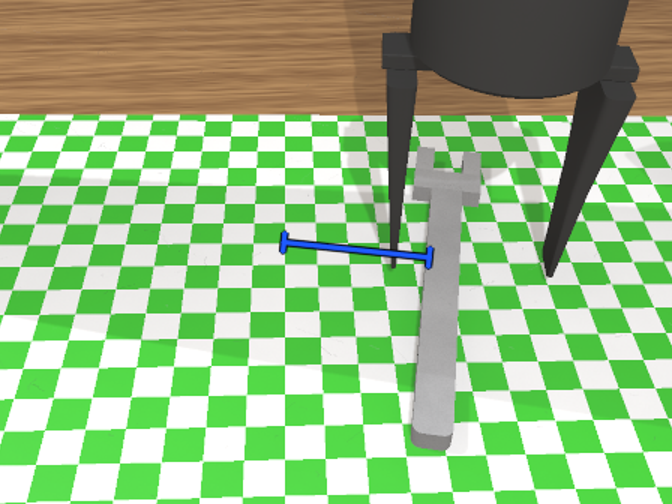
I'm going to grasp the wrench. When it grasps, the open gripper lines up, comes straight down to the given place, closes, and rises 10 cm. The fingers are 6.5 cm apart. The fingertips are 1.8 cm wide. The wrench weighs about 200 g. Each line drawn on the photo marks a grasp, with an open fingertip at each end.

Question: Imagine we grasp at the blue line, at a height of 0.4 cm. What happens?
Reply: A finger hits the wrench on the way in.
